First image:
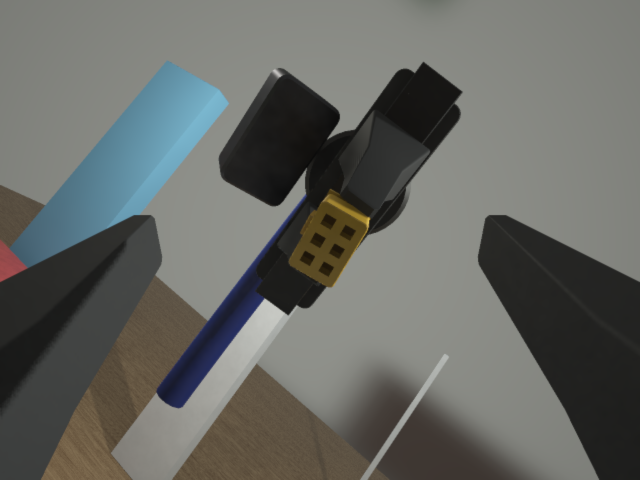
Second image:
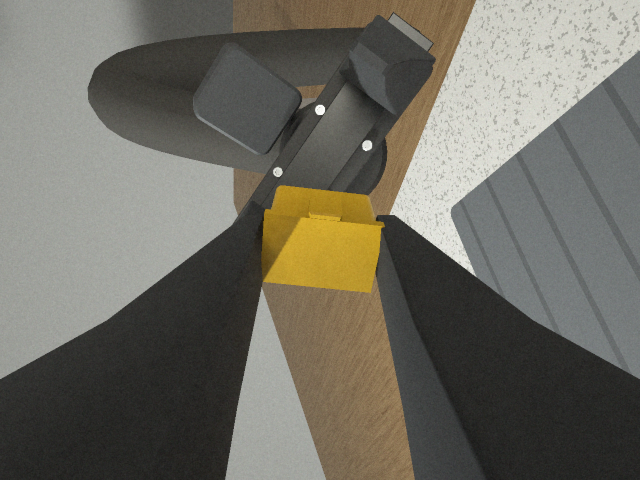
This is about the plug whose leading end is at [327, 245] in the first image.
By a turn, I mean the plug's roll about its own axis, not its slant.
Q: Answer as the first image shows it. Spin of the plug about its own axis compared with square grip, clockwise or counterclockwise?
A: Counterclockwise
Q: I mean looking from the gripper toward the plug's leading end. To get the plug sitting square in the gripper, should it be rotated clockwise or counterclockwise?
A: Counterclockwise
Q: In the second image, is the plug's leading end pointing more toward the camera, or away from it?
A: Away
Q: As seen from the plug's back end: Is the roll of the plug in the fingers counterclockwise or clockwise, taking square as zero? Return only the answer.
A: Clockwise
